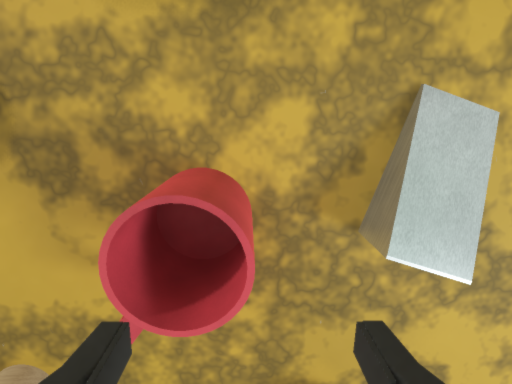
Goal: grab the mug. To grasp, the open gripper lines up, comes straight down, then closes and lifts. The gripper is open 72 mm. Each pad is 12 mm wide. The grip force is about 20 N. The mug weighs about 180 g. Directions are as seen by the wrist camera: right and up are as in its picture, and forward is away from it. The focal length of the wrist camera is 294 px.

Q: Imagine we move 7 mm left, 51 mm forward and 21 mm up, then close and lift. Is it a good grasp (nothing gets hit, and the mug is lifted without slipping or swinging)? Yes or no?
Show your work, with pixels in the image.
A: Open fingertips: (160, 244) and (306, 245)
Their height above the table: 67 mm
Way in: clear.
The fingers overlap it by 13 mm from their tips.
Width at the pads: 6 mm
Once gripped, the pads press on it about 10° from head-on.
Weight: about 180 g
Center of mass: (188, 241), 38 mm horizontally from the middle of where it's gripped
The pads can hold that.
Answer: Yes

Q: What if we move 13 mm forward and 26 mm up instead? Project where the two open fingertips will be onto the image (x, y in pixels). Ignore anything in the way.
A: (146, 247) and (342, 248)

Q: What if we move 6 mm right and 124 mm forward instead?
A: (210, 254) and (307, 255)

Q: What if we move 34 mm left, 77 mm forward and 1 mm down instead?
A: (129, 272) and (252, 273)

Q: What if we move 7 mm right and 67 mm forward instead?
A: (196, 276) and (326, 277)
